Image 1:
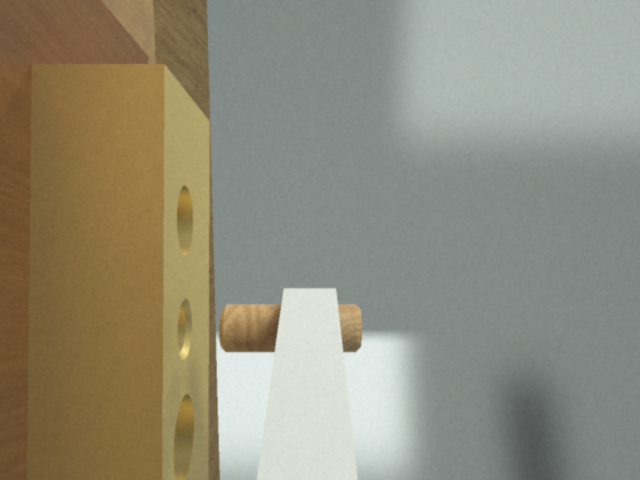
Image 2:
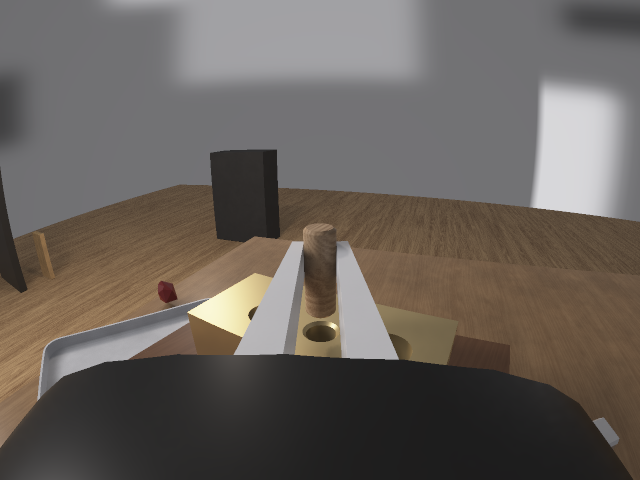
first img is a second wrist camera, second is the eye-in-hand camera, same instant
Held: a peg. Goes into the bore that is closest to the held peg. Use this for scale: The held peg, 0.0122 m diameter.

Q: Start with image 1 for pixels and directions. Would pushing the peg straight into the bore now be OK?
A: Yes. It's lined up and straight, so guide it straight in.
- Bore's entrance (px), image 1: (185, 328)
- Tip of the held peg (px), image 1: (222, 328)
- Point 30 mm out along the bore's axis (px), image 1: (301, 328)
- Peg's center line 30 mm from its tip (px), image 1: (338, 328)
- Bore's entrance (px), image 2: (321, 331)
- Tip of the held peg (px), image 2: (320, 311)
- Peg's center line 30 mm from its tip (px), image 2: (319, 241)
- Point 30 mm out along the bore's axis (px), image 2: (320, 265)
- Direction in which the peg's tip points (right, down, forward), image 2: [0.00, 0.95, 0.31]
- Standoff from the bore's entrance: 9.6 mm
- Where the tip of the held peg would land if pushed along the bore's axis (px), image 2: (321, 330)
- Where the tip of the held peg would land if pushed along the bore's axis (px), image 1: (185, 328)
